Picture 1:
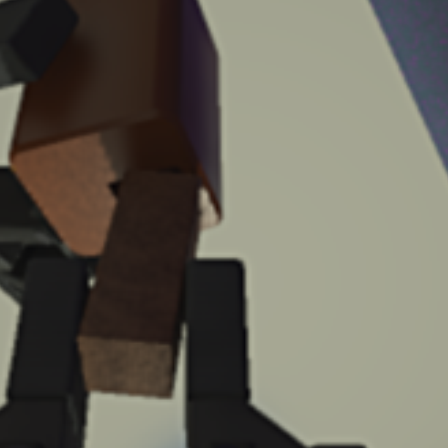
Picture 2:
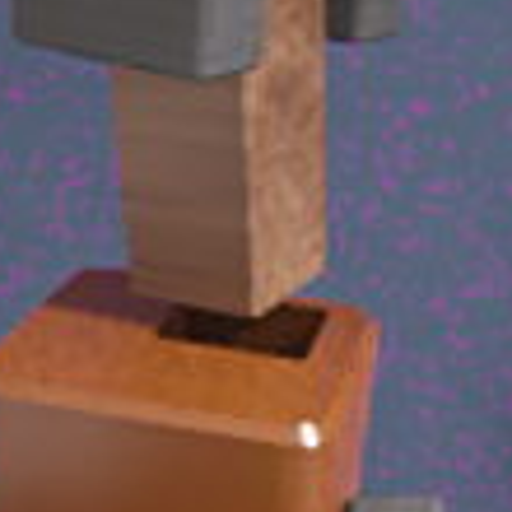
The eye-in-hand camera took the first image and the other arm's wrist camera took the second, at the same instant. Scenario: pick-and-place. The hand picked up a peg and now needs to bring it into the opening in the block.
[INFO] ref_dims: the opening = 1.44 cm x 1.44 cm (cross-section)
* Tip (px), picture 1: [163, 201]
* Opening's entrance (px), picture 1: [155, 200]
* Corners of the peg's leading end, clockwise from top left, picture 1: [124, 169], [201, 175], [200, 232], [128, 225]
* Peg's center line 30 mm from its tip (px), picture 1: [136, 324]
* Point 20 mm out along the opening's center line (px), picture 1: [151, 282]
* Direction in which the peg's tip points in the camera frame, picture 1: [0.10, -0.73, 0.68]
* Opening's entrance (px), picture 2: [244, 322]
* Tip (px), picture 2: [230, 278]
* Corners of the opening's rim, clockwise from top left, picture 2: [190, 287], [331, 310], [305, 362], [150, 336]
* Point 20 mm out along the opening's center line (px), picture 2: [263, 106]
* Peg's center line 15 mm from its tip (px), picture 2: [221, 120]
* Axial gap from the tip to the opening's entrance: 3.2 mm
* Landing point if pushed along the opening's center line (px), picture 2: [227, 310]
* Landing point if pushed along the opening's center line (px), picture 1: [164, 189]
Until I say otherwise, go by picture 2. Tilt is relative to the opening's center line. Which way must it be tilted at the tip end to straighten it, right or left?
left
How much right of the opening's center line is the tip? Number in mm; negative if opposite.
-1.7
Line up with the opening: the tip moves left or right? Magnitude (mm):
Right, 1.7 mm
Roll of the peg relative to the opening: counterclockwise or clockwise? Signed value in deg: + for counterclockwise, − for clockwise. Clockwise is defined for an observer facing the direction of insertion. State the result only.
-18.7
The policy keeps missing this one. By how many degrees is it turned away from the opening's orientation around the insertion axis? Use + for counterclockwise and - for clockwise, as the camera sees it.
-18.7°
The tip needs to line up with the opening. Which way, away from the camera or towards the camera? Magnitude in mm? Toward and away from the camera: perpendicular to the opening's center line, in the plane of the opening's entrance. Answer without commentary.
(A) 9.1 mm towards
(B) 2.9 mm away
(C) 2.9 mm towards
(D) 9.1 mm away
C
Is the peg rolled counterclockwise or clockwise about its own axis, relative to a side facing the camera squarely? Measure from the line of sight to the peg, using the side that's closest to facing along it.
Clockwise
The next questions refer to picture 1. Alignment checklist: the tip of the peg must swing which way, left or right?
left
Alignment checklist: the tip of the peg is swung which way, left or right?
right
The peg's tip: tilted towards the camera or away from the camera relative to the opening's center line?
Away
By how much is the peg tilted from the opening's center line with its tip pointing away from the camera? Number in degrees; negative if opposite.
+4.1
